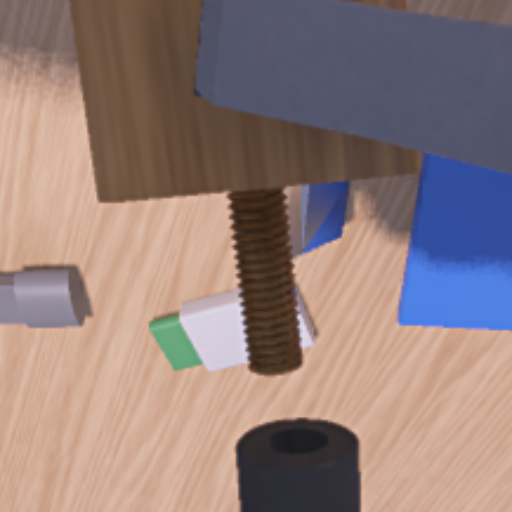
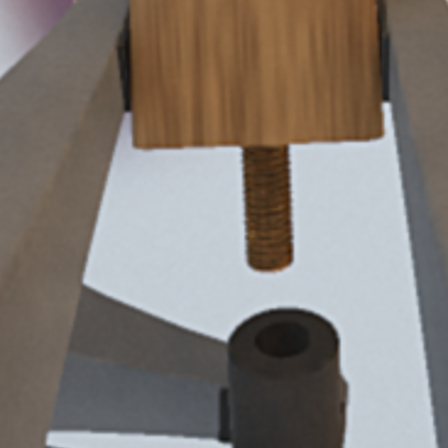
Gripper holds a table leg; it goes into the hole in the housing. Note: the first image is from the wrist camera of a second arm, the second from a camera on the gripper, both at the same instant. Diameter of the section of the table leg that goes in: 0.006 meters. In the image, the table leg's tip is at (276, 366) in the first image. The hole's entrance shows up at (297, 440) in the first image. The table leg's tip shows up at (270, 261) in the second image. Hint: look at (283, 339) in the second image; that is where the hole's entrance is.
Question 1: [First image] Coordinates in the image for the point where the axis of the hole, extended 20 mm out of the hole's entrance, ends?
(290, 259)

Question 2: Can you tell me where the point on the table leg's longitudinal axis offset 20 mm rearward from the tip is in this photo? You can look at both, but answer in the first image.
(253, 167)

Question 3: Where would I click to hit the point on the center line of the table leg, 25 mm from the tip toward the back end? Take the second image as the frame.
(261, 62)

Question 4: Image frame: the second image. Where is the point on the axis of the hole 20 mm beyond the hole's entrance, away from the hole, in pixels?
(277, 187)

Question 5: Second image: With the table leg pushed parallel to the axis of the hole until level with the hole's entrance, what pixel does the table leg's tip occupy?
(273, 329)

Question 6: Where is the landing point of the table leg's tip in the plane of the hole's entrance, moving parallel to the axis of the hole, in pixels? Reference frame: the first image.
(280, 446)

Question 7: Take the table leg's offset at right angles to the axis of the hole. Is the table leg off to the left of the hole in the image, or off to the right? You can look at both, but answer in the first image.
It's off to the left.

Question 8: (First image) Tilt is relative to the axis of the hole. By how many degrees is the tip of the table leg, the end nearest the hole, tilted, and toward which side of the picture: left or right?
3° to the right

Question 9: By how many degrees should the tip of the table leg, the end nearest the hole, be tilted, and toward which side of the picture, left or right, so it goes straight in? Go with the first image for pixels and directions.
3° to the left

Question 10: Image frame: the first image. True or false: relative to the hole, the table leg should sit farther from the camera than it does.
True

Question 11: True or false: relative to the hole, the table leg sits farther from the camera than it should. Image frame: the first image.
False
